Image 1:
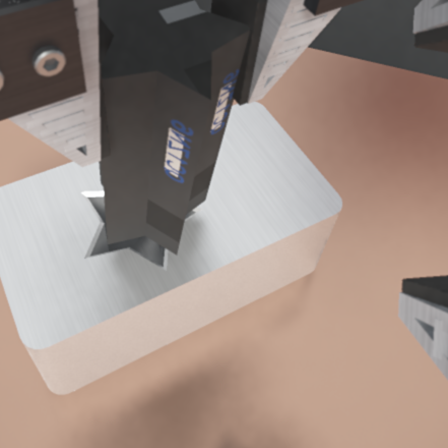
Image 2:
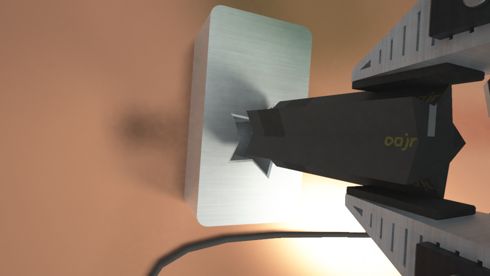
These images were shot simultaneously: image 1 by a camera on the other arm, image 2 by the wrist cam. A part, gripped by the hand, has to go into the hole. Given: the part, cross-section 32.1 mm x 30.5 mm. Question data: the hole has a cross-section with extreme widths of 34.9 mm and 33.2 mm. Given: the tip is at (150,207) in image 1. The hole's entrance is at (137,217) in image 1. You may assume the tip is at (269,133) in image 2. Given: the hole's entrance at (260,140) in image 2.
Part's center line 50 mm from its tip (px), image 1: (159,104)
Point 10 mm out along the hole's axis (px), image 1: (135,197)
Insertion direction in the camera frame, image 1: [-0.04, 0.63, 0.77]
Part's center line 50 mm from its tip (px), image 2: (362,138)
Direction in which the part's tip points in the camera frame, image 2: [-0.51, -0.05, 0.86]
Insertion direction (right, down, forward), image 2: [-0.37, -0.04, 0.93]
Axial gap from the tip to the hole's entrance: 6 mm
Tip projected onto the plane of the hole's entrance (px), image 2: (264,133)
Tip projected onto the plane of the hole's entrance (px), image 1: (150,217)
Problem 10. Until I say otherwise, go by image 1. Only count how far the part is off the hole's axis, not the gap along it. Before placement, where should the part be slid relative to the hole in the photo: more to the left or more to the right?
It should be slid more to the left.
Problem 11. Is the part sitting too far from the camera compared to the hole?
No
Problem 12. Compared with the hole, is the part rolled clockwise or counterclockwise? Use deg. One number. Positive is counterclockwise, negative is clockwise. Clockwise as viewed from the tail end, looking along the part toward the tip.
2
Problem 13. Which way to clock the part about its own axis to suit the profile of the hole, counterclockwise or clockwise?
Clockwise
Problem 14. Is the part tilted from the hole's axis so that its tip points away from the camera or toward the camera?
Away
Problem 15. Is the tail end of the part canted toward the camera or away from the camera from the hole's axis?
Toward
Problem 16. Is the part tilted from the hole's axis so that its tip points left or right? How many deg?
Left, 3°
